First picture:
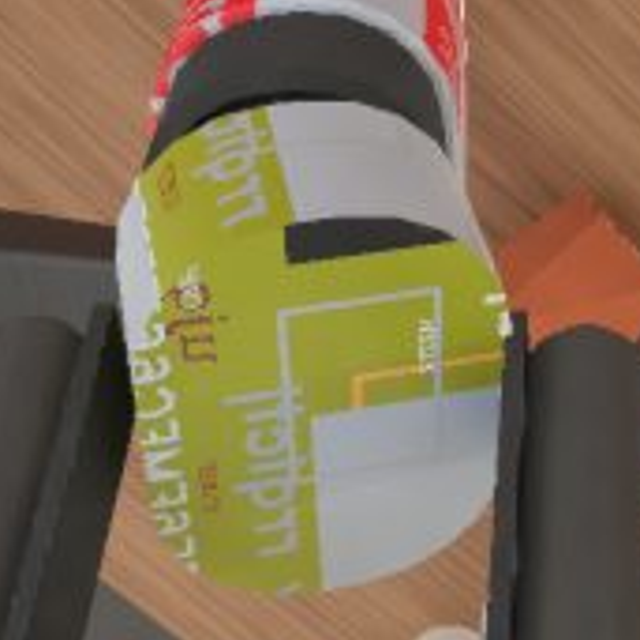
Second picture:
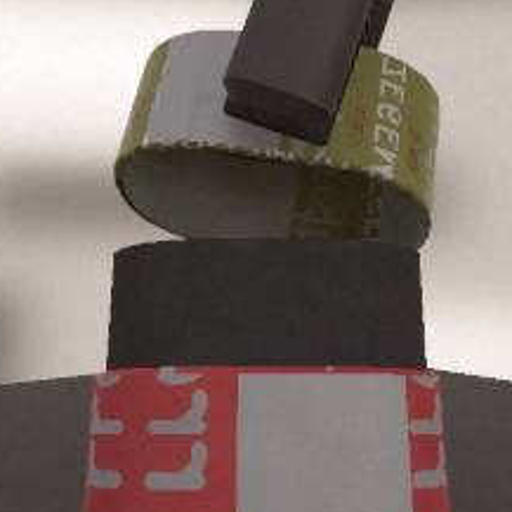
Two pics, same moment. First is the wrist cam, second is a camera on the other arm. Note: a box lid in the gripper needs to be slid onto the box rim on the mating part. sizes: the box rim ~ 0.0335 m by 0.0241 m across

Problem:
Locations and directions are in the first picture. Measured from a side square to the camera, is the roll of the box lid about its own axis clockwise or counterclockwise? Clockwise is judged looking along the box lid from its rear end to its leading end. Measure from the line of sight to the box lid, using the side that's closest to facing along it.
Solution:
Clockwise
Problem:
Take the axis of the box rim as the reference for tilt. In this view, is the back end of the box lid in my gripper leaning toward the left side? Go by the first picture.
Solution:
No
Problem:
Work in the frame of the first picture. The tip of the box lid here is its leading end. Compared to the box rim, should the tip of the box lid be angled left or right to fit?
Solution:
Right.
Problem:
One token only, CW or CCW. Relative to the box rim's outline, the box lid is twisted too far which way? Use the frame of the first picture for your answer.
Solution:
CW
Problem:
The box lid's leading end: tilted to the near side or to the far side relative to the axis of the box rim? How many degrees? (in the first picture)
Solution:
Near side, 7°
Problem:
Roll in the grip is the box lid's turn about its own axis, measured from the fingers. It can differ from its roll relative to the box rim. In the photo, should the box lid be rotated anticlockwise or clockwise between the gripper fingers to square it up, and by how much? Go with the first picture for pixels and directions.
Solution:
It should be rotated 2° anticlockwise between the fingers.
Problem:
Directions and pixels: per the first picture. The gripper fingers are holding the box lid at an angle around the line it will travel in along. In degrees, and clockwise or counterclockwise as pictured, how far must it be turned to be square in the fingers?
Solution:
2 degrees, counterclockwise
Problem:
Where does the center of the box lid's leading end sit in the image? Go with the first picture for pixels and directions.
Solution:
(299, 294)
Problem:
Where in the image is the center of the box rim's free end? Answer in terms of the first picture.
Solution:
(303, 257)
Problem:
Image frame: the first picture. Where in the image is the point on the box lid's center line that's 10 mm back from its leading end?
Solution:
(320, 376)
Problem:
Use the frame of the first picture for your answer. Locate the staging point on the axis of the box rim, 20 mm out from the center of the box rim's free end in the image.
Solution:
(284, 390)
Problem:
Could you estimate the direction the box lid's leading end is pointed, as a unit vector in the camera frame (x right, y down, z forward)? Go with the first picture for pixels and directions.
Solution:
[-0.31, -0.58, 0.75]
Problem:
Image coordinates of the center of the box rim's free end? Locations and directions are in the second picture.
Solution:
(266, 260)
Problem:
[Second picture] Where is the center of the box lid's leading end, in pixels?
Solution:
(269, 210)
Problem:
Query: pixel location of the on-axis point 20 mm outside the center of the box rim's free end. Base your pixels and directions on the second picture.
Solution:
(266, 91)
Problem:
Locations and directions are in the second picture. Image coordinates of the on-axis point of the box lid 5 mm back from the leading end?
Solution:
(276, 171)
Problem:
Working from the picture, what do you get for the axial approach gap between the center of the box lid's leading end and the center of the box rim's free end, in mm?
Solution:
5.6 mm
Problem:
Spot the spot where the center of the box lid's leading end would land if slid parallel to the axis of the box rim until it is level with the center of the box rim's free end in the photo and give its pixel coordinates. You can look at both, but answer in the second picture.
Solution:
(269, 260)
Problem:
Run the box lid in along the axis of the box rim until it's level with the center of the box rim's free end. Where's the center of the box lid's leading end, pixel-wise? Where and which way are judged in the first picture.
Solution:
(304, 260)
